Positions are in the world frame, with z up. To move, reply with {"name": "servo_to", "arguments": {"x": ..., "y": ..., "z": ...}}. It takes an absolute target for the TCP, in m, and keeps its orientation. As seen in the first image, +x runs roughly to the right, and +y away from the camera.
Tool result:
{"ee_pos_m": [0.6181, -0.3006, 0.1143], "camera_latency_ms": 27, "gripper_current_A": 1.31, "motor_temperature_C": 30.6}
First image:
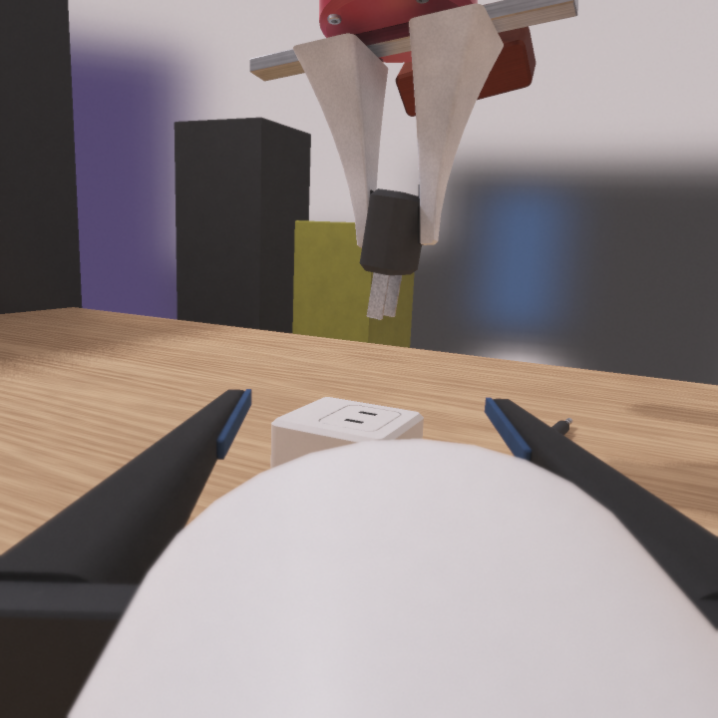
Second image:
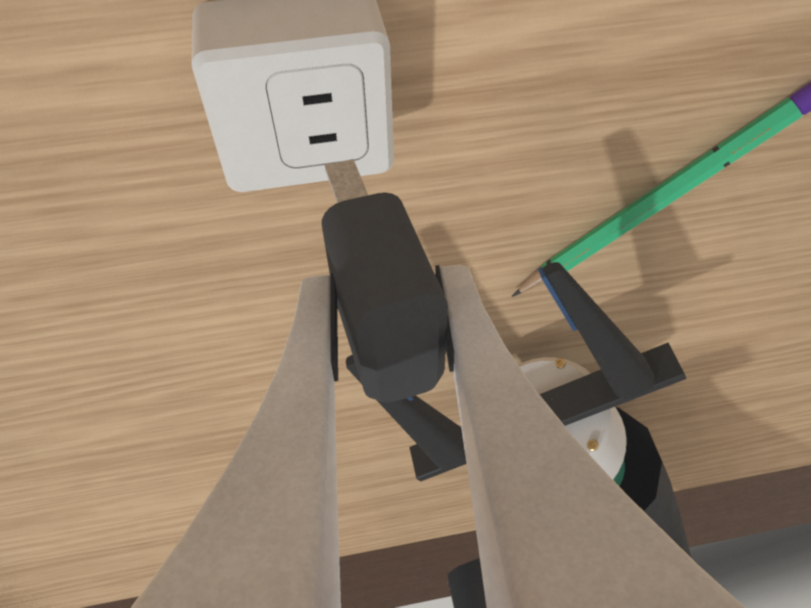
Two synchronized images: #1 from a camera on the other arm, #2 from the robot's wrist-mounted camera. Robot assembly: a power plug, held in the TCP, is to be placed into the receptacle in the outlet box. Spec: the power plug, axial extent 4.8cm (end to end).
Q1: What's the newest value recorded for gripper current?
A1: 1.31 A
